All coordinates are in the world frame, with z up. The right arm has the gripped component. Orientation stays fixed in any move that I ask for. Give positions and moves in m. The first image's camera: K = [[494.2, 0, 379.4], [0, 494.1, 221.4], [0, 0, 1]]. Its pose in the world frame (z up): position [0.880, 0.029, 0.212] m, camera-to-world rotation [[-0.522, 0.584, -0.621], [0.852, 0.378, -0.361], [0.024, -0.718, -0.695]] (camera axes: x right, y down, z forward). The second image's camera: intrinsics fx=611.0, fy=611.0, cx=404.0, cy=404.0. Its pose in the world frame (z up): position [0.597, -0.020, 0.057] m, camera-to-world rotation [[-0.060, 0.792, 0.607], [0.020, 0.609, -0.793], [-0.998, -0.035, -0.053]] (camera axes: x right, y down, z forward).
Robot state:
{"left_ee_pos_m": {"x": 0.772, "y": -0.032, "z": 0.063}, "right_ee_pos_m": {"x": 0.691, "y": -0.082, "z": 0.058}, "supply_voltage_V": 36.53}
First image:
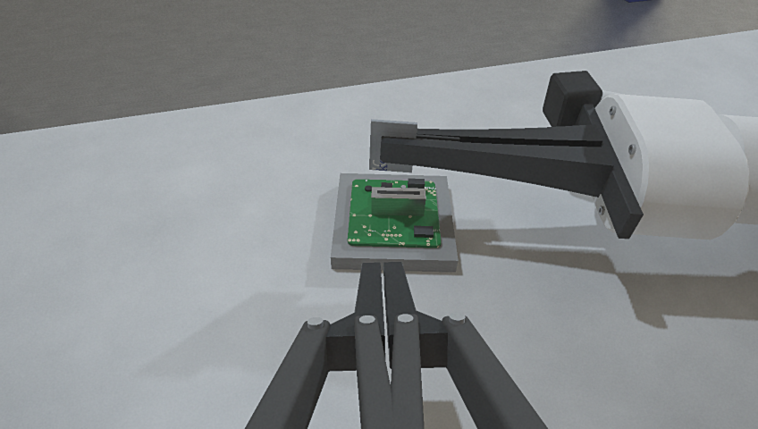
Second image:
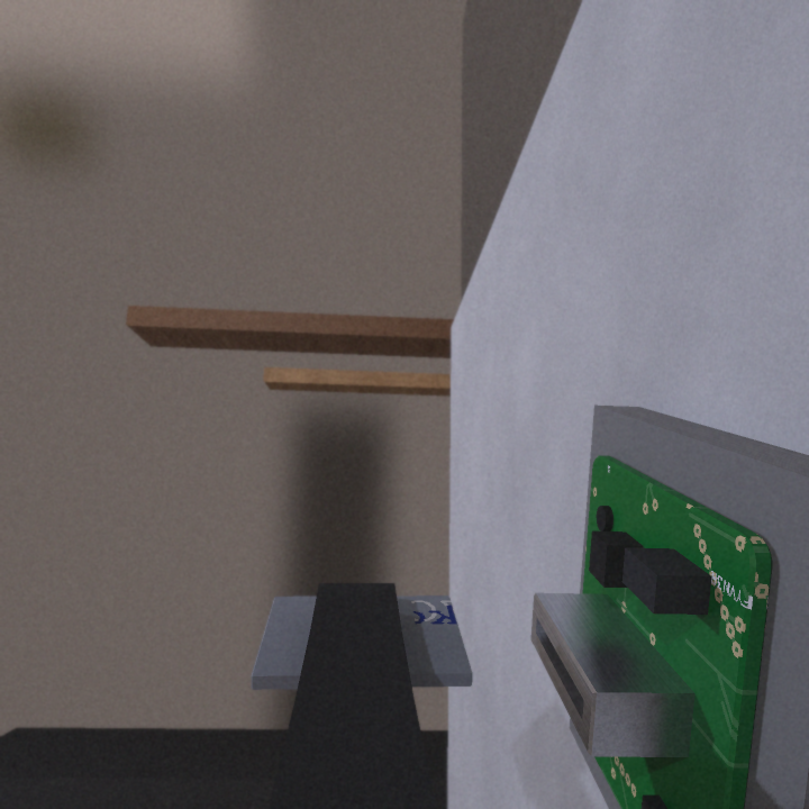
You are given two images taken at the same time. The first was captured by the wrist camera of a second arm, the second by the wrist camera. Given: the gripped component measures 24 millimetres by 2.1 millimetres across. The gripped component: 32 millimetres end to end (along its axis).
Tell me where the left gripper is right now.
{"x": 0.772, "y": -0.032, "z": 0.063}

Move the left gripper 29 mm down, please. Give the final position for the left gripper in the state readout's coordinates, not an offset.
{"x": 0.772, "y": -0.032, "z": 0.034}
